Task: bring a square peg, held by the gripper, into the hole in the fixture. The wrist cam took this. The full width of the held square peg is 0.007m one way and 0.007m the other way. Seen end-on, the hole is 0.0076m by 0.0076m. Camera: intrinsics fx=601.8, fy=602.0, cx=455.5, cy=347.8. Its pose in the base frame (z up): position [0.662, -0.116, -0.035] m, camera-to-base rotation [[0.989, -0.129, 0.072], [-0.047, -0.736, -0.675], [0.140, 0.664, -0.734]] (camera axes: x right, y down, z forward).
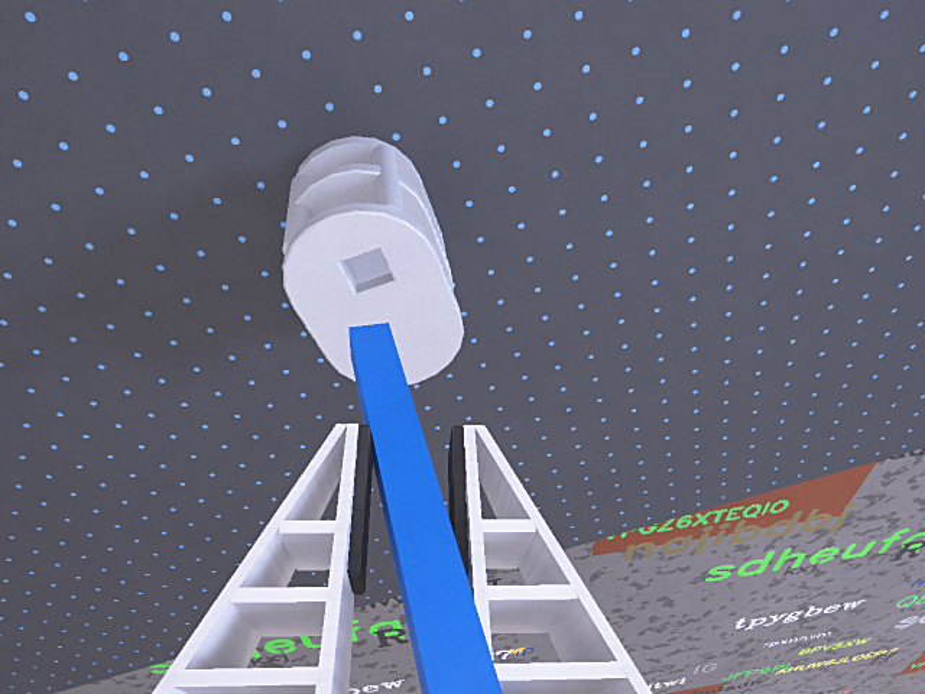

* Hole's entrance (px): (367, 272)
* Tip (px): (369, 340)
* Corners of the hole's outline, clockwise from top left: (339, 263), (379, 249), (394, 281), (356, 294)
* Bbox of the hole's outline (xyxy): [339, 249, 394, 294]
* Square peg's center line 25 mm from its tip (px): (396, 443)
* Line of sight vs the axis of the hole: 34.6°
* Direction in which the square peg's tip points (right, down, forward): [-0.26, -0.62, 0.74]
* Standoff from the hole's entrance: 11 mm
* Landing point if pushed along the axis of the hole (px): (367, 301)
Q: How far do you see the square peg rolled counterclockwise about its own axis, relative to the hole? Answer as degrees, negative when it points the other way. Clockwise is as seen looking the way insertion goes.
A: -20.7
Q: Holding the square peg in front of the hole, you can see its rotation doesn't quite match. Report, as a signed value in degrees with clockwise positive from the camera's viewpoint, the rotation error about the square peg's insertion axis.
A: +20.7 degrees
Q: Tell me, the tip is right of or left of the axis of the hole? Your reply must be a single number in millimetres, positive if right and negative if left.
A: 0
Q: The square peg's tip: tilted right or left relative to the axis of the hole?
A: Left
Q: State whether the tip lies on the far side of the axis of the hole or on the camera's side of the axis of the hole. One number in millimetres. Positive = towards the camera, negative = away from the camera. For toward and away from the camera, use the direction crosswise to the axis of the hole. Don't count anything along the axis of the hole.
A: -7
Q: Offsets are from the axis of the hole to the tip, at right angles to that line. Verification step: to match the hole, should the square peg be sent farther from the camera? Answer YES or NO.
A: NO
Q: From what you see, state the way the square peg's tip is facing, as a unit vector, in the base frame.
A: [-0.13, -0.03, -0.99]
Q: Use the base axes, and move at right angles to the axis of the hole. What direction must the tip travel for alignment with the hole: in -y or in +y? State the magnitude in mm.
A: 7 mm +y
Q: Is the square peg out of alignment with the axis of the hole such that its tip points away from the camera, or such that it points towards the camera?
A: Away
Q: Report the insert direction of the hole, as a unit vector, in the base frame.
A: [0.00, 0.00, -1.00]
